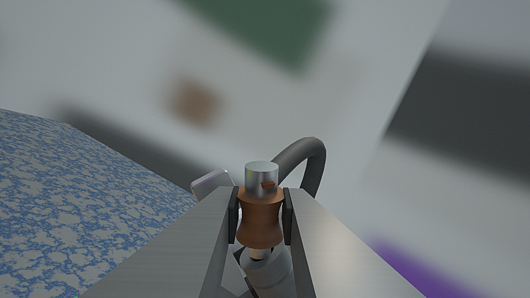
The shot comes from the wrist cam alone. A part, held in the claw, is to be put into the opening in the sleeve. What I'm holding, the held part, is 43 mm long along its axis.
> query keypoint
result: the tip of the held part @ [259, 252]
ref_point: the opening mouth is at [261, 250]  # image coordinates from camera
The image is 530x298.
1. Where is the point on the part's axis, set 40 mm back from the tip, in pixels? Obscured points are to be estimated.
[261, 172]
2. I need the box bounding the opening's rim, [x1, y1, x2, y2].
[249, 241, 273, 260]
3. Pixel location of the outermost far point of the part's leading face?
[256, 245]
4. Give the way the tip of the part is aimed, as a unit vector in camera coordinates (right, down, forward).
[-0.03, 0.96, 0.26]
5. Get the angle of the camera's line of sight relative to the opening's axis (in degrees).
57°
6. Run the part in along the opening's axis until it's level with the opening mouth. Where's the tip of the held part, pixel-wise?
[261, 256]
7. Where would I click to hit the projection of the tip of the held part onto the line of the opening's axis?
[259, 246]
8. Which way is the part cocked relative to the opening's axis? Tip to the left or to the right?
Left
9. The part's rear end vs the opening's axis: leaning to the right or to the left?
Right
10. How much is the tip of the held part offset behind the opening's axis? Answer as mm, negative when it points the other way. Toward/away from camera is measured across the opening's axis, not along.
-3.8
